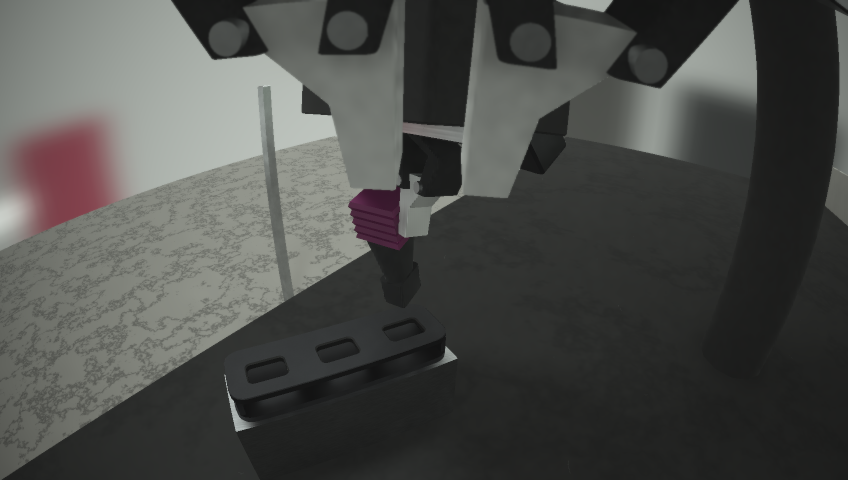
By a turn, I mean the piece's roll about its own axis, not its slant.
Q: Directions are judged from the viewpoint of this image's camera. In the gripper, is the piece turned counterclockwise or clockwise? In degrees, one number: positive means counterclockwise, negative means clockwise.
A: 29
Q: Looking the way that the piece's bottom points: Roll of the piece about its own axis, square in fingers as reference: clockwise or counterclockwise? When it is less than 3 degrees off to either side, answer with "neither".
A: Counterclockwise
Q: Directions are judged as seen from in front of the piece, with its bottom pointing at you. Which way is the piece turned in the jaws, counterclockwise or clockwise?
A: Clockwise
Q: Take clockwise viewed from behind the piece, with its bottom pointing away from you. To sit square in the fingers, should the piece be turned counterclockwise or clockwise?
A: Clockwise
